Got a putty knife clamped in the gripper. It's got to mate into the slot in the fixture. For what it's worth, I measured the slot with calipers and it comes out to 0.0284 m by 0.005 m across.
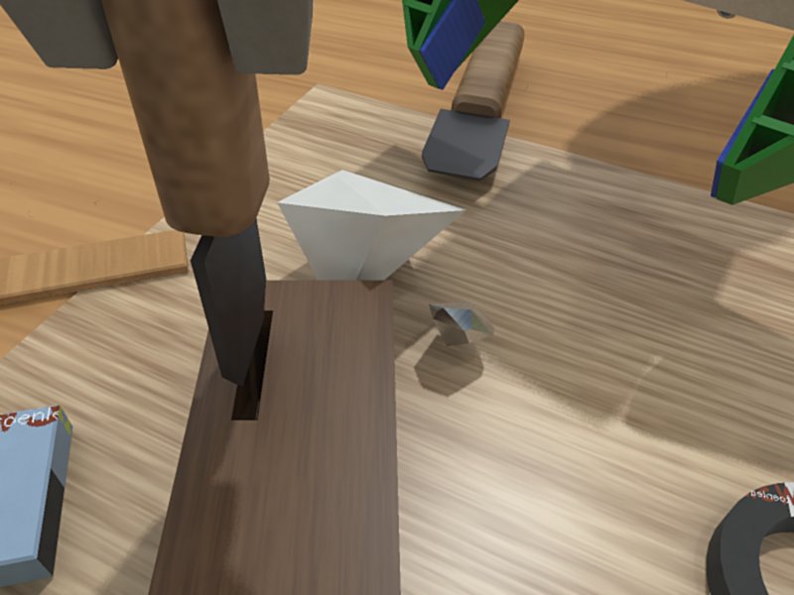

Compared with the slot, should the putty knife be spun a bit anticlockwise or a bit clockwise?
anticlockwise
